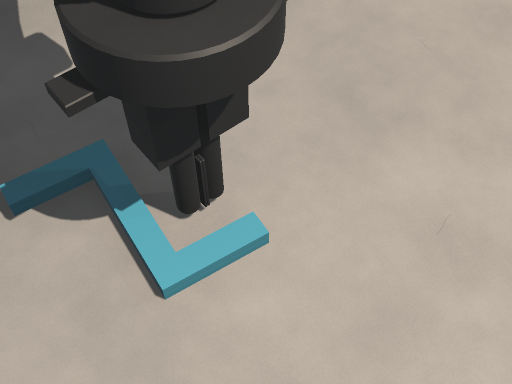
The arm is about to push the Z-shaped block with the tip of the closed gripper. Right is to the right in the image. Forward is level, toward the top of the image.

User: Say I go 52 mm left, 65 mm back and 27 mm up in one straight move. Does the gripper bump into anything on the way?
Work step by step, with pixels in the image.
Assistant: Path of the gripper's tip: (200, 198) to (67, 286)
Height above the table: 6 mm to 33 mm
Nothing is in the way.
Answer: No
